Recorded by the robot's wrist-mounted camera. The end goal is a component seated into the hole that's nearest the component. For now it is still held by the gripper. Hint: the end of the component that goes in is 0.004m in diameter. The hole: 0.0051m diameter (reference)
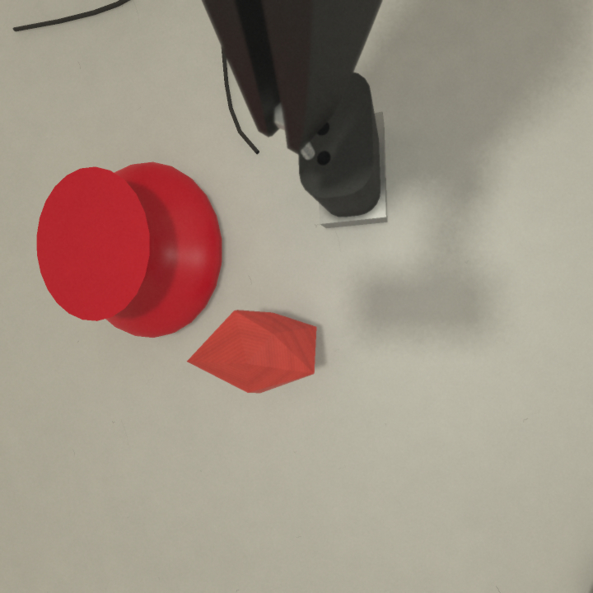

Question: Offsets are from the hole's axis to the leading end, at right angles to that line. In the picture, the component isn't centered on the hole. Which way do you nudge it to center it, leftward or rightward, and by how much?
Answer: Rightward, 2.6 mm
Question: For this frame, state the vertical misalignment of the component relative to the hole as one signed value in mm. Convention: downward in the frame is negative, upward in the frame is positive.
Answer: -2.0 mm
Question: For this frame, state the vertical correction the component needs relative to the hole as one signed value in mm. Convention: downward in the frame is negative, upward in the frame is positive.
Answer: +2.0 mm
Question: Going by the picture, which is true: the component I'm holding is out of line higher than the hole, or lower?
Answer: lower
